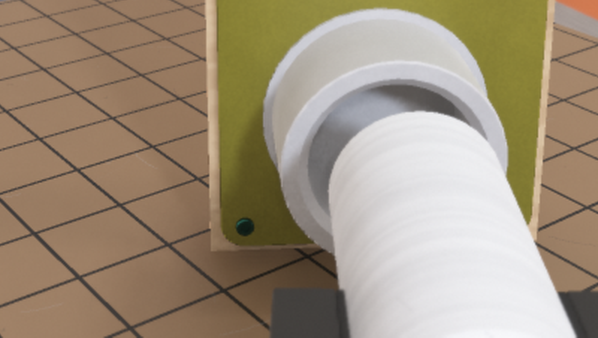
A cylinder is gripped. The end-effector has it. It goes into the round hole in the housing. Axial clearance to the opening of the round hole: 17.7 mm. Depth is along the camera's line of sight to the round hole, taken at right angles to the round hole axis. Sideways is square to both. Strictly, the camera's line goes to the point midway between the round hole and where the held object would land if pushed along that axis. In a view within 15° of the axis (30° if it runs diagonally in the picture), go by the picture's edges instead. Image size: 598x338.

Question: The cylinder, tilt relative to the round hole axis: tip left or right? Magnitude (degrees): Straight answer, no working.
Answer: right, 3°
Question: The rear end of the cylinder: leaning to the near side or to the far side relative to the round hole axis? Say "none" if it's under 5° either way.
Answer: none
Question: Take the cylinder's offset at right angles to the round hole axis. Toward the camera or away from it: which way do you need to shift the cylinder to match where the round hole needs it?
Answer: Away
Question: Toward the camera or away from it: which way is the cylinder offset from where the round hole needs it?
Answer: Toward
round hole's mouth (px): (394, 168)
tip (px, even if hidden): (414, 186)
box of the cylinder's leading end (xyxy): [339, 117, 489, 251]
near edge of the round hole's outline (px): (366, 94)
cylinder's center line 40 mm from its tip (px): (449, 315)
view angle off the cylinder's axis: 29°
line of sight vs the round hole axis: 29°
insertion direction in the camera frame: [-0.05, -0.31, 0.95]
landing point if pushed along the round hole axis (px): (397, 142)
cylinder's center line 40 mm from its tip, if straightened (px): (464, 315)
